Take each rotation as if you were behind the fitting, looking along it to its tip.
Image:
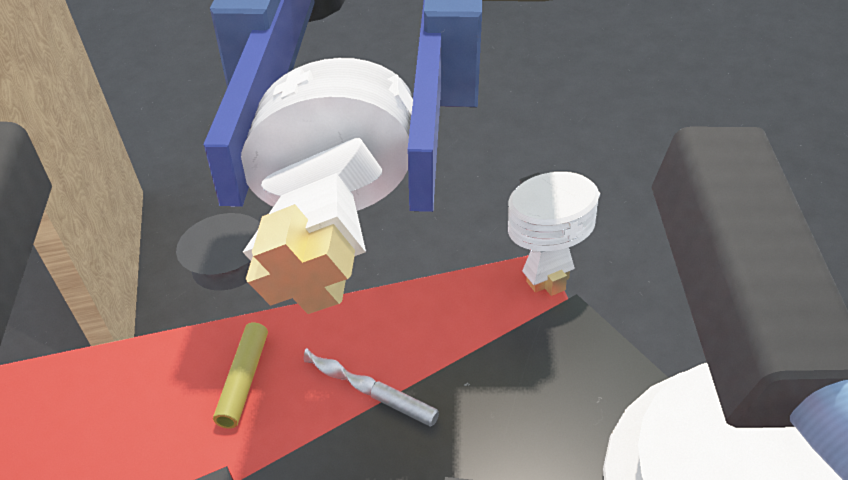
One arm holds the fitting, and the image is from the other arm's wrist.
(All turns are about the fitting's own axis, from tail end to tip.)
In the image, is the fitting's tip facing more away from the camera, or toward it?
Toward
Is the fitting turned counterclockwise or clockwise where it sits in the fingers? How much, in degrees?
Clockwise, 28°
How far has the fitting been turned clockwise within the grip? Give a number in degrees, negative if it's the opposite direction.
28
